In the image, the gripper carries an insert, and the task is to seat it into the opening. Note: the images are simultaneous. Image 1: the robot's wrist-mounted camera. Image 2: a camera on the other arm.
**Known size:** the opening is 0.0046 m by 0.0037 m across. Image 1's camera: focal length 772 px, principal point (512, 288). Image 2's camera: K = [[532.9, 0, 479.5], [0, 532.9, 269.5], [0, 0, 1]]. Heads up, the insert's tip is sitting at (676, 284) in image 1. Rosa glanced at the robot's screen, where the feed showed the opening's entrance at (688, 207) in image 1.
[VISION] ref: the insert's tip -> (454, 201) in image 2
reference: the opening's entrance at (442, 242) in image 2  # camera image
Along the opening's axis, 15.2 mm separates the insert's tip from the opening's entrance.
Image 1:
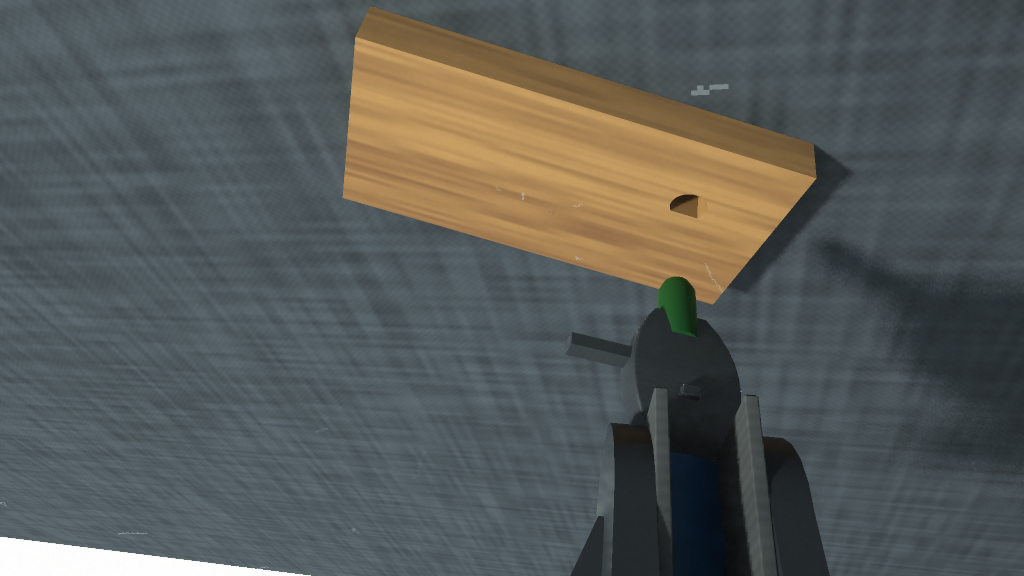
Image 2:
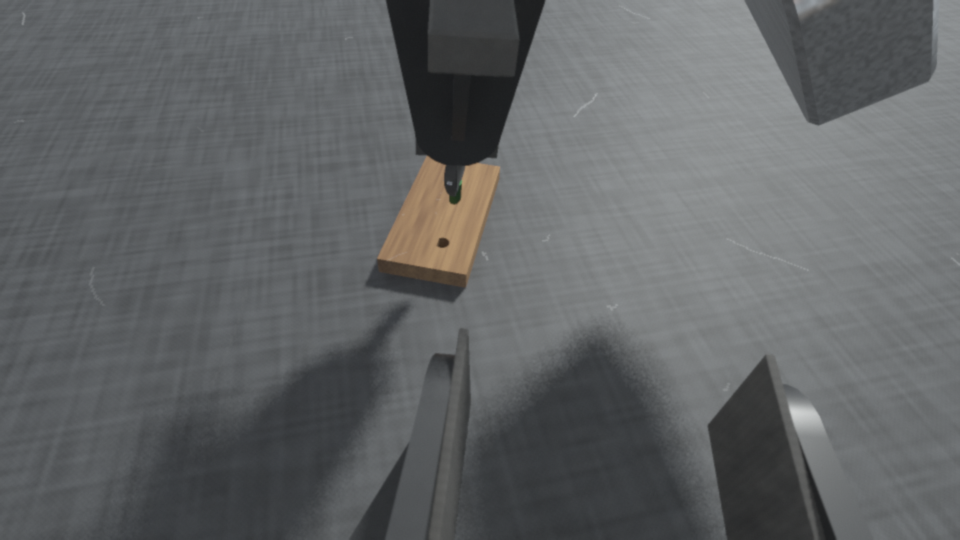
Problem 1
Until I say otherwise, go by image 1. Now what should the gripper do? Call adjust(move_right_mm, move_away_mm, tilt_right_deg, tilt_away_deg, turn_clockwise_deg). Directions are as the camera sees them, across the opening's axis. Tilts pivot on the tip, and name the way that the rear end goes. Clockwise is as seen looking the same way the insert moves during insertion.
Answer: adjust(0.9, 3.8, -4, 2, -1)

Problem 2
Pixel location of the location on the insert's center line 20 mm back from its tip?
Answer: (682, 450)

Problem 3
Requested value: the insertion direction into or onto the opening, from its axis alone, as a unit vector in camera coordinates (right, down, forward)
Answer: [0.17, -0.79, 0.59]

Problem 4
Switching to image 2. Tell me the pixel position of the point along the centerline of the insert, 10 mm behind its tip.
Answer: (455, 174)

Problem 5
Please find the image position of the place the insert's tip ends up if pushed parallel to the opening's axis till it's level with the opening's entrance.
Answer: (454, 239)

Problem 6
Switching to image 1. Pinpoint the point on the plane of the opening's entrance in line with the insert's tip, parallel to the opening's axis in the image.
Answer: (681, 185)

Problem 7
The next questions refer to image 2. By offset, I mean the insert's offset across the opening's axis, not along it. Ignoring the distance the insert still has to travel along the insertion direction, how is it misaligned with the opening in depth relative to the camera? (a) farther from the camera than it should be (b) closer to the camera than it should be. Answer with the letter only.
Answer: a
